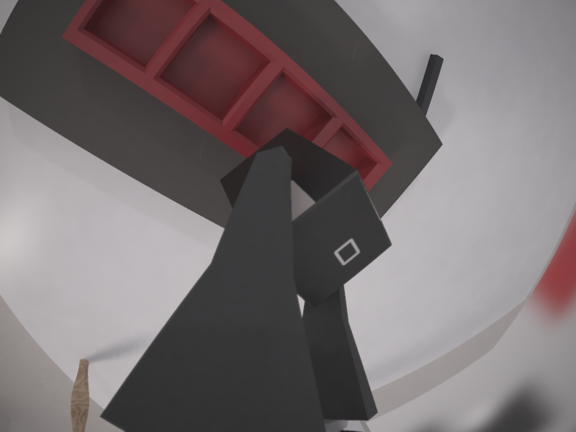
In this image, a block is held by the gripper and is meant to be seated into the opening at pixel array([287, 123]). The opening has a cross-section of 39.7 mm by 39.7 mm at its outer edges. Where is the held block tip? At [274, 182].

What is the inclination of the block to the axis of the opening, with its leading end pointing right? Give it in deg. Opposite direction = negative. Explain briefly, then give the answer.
Leading end at [274, 182]
50 mm back along its center line: [323, 237]
If it were straight, that would be at [316, 241]
The difference has a component of 7.1 px right
At about 2.75 px/mm, that's 7.1 / 2.75 = 2.6 mm
Its tail end leans asin(2.6 / 50) = 3° that way, so its leading end points left
Answer: -3
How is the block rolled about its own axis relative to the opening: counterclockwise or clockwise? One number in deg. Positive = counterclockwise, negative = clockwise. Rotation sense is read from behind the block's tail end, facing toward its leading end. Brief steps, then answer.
Across its leading end, its midline runs from [245, 205] to [304, 159]
Matched to the opening, that would run from [252, 211] to [298, 152]
So it's rolled about 16° clockwise
Answer: -16
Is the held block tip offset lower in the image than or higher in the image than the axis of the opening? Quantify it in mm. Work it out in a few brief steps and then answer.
Leading end at [274, 182], opening at [287, 123]
Gap along the axis ≈ 24.6 mm
Pushed straight in, it lands at [262, 164]
Its miss has a component of 38.5 px down in the image
Scale that way ≈ 1.74 px/mm
Offset = 38.5 / 1.74 = 22.1 mm
Answer: lower, 22.1 mm
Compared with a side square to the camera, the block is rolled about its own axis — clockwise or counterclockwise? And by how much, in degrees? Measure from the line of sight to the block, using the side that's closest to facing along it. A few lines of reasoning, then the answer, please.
Across its leading end, its midline runs from [245, 205] to [304, 159]
Square to the camera, that would run from [246, 207] to [303, 157]
So it's rolled about 4° clockwise
Answer: clockwise, 4 deg
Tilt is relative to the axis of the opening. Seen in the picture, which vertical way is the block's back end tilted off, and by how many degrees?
Up, 2°
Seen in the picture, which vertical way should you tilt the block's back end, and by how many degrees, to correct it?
Down, 2°
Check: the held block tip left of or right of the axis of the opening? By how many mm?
left, 14.5 mm
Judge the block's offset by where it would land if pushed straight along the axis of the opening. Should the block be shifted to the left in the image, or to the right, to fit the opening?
It should be shifted to the right.
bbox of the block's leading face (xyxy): [221, 129, 321, 228]
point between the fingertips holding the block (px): [304, 198]
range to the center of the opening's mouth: 15.9 cm
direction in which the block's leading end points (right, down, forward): [-0.36, -0.47, 0.81]
